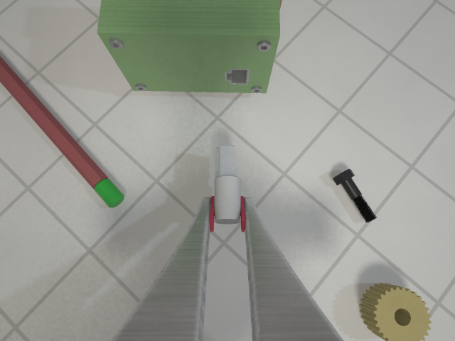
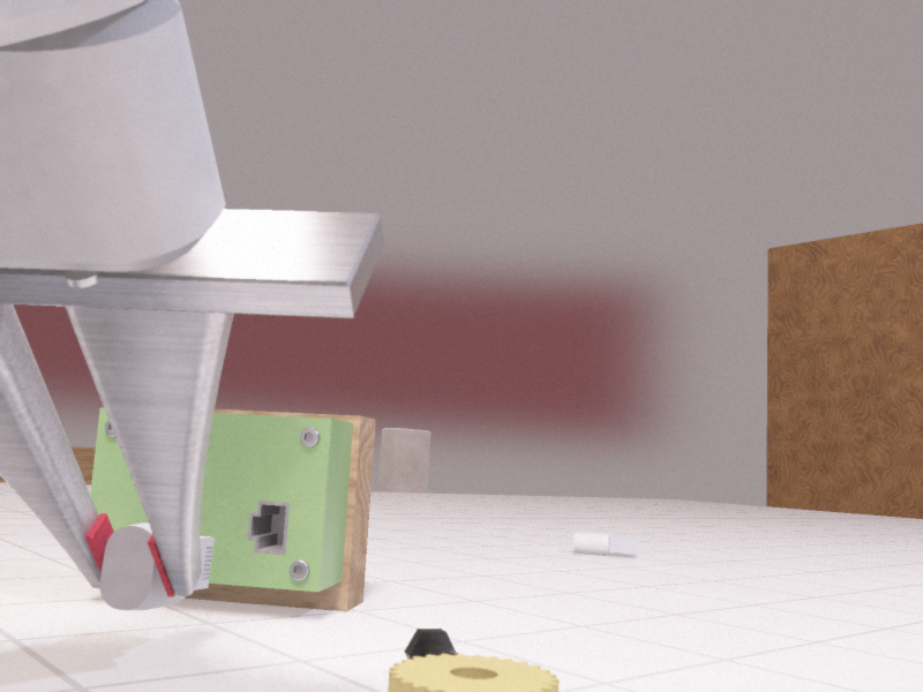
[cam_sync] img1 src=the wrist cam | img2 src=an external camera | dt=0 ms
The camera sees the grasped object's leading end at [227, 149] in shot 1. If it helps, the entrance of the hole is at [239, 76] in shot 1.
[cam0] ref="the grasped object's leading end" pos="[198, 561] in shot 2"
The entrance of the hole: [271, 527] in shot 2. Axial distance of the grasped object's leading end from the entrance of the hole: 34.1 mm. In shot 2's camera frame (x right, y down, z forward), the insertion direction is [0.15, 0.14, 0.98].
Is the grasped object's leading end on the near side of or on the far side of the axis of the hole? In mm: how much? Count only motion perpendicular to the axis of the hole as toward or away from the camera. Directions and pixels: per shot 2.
Far side, 6.1 mm

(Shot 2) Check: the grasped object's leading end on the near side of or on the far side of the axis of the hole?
Far side

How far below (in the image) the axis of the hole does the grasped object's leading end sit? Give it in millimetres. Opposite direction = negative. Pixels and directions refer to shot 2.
4.6

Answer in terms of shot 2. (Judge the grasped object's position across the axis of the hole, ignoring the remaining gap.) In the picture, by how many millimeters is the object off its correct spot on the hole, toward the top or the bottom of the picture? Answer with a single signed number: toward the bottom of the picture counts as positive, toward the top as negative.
+4.6 mm

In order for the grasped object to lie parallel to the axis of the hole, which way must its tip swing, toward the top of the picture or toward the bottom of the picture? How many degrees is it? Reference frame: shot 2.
Up, 3°

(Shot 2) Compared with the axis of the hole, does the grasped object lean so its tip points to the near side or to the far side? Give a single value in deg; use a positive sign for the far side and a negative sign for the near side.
2

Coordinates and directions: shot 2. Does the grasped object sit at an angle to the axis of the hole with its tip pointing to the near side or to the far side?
Far side

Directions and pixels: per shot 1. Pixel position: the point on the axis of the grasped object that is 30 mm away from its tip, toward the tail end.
[227, 213]

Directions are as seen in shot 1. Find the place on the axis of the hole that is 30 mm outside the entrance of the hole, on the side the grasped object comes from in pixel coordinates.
[238, 136]

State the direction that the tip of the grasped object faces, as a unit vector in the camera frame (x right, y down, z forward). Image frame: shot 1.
[0.00, -0.96, 0.29]

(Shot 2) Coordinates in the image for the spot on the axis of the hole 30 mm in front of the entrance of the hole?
[226, 535]

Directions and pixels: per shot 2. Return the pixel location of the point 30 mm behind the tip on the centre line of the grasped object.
[136, 566]

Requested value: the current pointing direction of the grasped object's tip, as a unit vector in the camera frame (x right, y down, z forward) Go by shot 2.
[0.12, 0.21, 0.97]

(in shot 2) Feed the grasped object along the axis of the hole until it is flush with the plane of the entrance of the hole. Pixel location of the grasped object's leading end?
[253, 548]

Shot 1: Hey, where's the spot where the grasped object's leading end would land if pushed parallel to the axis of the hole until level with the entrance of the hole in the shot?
[229, 82]
